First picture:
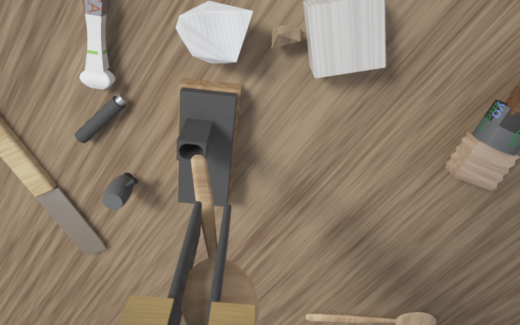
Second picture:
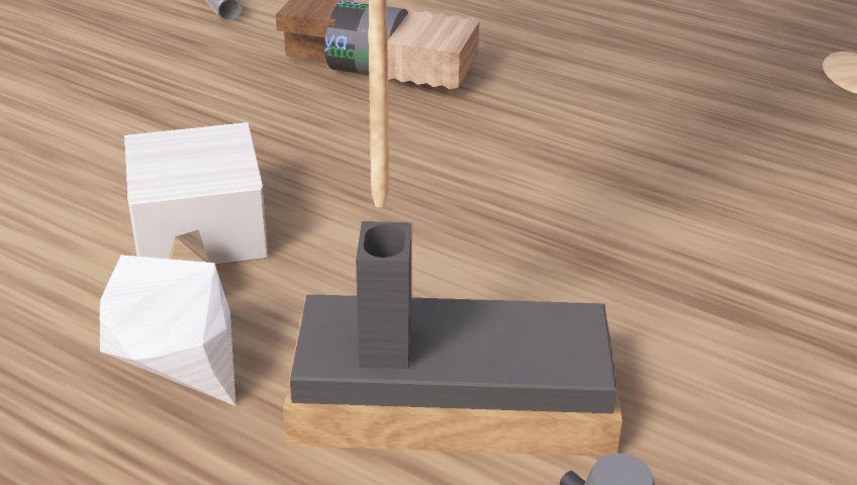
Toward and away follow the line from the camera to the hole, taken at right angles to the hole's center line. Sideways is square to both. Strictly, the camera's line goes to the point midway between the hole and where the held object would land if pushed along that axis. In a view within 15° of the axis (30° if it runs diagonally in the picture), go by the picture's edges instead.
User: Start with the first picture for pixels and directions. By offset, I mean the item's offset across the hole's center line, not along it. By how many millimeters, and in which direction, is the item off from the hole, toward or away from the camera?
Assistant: 2.7 mm toward the camera
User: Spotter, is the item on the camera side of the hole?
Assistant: Yes
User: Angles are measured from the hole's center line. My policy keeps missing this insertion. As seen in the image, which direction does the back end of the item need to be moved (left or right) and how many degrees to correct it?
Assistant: Left, 11.4 degrees
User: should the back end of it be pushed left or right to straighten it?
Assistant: left
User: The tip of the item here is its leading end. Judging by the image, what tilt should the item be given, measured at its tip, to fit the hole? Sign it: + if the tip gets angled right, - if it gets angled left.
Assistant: 11.4°
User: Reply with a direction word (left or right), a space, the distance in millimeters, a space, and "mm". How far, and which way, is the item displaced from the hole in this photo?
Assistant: right 5.0 mm
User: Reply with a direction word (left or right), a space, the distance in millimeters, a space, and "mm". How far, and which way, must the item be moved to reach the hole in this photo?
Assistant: left 5.0 mm
